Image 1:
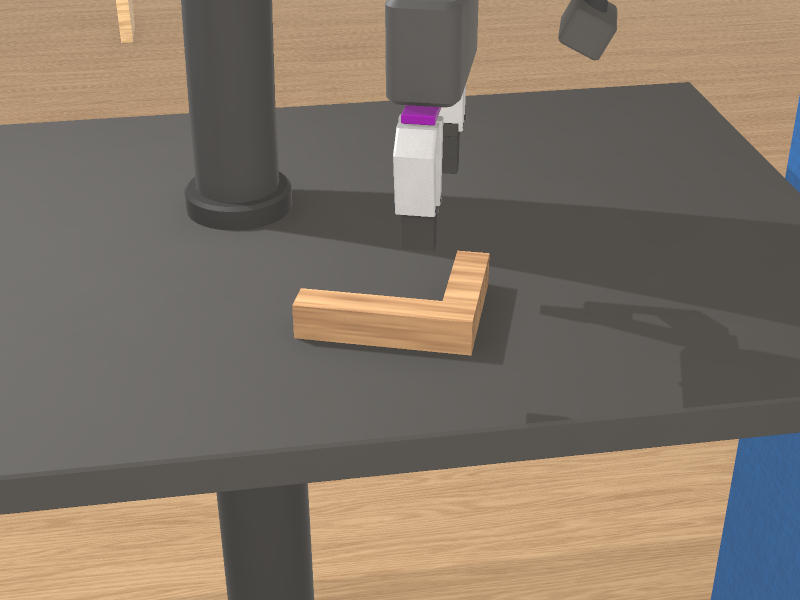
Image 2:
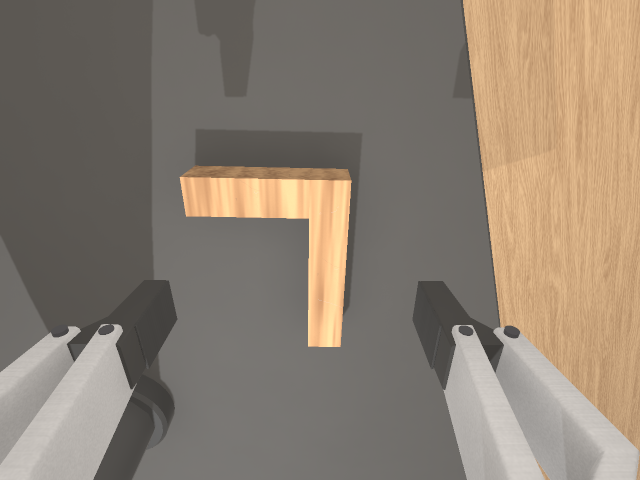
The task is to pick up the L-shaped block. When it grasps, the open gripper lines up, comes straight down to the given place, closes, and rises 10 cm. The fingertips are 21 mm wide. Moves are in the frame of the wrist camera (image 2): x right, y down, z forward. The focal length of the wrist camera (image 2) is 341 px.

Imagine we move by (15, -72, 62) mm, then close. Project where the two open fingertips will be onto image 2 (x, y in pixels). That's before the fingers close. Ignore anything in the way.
(242, 163) and (412, 164)

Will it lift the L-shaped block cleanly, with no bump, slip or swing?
No

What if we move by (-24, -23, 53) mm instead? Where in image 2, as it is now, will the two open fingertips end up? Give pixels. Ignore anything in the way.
(170, 244) and (348, 245)

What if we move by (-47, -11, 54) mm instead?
(132, 266) and (309, 266)

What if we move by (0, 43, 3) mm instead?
(176, 398) and (413, 398)

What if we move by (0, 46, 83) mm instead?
(226, 346) and (380, 347)
